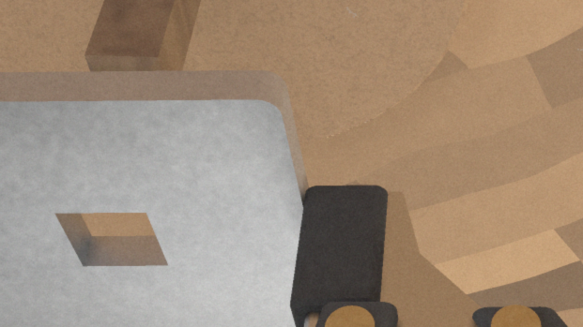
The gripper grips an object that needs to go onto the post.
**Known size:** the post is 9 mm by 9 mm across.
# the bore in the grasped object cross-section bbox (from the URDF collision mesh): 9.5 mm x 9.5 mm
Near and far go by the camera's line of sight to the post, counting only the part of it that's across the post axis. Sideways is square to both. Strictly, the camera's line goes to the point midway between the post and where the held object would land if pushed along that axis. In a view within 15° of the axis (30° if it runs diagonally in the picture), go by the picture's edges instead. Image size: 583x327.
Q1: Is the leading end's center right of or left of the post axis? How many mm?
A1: right, 3.3 mm
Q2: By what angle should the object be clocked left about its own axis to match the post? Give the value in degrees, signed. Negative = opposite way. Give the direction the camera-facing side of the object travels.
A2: -3
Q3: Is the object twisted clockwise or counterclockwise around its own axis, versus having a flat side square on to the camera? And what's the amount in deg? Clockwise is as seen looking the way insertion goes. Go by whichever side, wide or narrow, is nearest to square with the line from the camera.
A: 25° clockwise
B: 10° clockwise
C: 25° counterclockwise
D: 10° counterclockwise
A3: C
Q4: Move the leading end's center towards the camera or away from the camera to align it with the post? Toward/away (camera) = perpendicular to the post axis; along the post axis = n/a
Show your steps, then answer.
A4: Leading end at [122, 209], post at [128, 87]
Gap along the axis ≈ 23.1 mm
Pushed straight on, it lands at [163, 64]
Its miss has a component of 31.9 px towards the camera
Scale that way ≈ 5.46 px/mm
Offset = 31.9 / 5.46 = 5.8 mm
Answer: away
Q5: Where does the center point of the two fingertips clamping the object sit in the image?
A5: [118, 221]
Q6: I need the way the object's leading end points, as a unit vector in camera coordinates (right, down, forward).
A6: [0.00, -0.77, 0.63]
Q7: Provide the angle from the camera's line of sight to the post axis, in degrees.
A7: 48°
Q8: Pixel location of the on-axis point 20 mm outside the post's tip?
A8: [89, 210]
